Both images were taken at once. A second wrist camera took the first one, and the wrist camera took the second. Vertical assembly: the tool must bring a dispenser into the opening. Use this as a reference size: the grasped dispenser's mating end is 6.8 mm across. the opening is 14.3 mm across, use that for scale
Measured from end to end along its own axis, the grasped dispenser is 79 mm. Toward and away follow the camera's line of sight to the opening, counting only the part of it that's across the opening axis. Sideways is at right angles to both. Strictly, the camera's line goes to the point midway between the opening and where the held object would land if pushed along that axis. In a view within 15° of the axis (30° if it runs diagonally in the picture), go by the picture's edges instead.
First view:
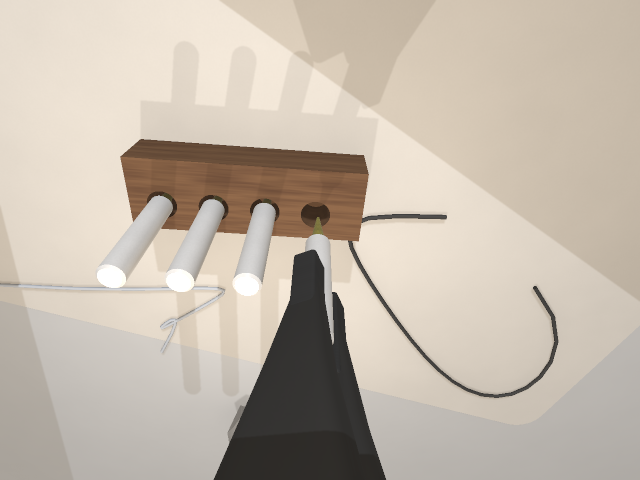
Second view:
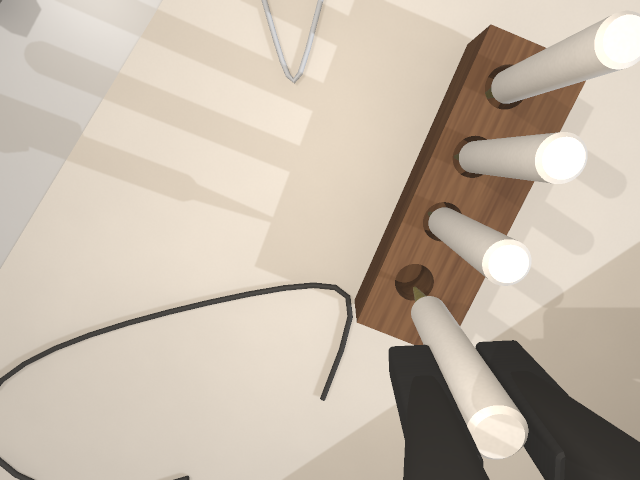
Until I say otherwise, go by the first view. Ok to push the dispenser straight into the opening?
Yes. It's lined up and straight, so slide it straight in.
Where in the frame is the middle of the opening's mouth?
[315, 215]
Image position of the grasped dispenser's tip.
[318, 218]
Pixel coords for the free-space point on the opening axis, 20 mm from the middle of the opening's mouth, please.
[315, 236]
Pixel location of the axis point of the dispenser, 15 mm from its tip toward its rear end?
[317, 234]
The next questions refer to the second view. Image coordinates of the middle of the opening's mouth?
[414, 282]
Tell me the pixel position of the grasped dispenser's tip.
[414, 288]
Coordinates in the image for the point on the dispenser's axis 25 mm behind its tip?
[429, 314]
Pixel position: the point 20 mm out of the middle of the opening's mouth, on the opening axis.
[425, 301]
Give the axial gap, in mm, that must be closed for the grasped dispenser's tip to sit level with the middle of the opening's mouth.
3 mm
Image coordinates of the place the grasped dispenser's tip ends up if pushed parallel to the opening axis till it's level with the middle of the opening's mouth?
[413, 285]
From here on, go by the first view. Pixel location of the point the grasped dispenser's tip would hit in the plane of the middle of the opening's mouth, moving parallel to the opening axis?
[318, 214]
